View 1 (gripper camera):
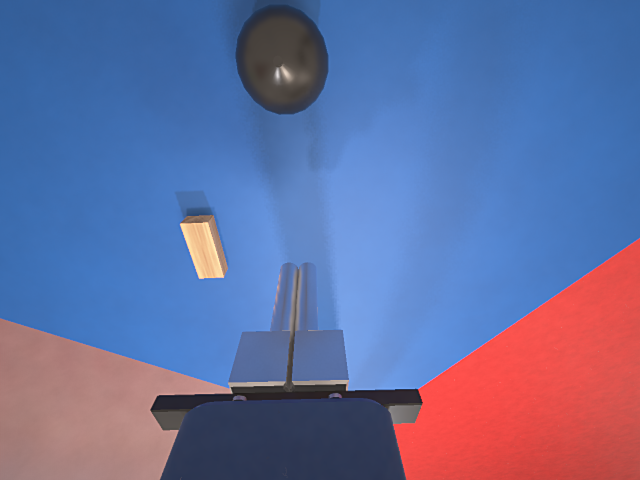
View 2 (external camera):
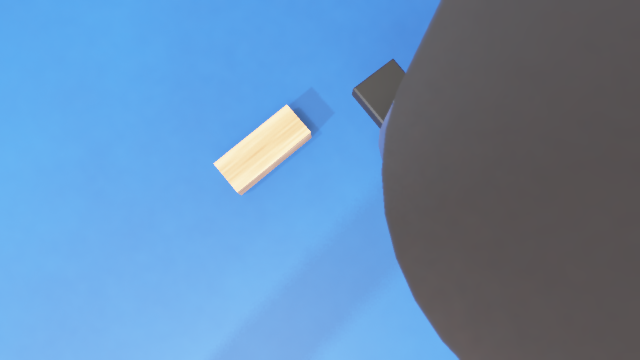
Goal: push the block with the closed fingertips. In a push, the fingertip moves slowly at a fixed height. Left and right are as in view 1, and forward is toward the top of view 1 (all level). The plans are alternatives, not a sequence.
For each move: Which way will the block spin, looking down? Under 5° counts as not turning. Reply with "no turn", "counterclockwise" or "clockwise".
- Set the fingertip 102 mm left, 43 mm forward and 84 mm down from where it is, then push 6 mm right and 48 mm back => no turn
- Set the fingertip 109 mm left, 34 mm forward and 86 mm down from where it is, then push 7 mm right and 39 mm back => no turn
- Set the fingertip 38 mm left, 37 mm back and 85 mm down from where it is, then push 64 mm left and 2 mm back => clockwise
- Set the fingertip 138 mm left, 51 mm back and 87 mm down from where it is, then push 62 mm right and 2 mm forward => counterclockwise
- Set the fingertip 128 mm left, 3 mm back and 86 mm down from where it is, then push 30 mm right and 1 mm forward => clockwise
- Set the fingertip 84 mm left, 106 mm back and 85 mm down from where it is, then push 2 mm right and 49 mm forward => counterclockwise
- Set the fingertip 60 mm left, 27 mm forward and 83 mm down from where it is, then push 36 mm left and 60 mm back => counterclockwise
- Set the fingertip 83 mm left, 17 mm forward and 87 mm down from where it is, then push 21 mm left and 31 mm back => counterclockwise
